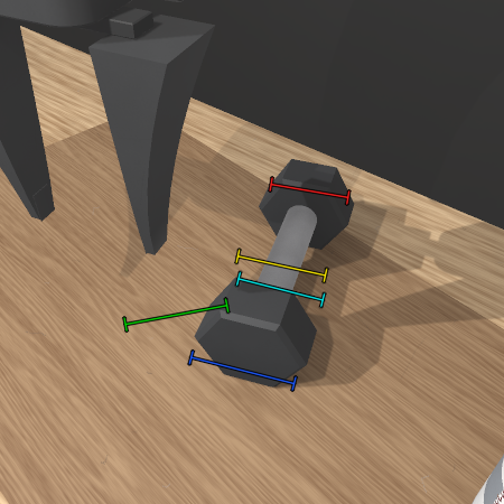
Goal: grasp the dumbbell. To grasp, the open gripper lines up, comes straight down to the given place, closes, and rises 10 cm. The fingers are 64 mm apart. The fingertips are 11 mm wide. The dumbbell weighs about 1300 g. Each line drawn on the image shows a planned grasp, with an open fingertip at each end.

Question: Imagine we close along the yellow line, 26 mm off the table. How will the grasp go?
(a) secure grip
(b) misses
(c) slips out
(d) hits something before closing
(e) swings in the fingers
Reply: a
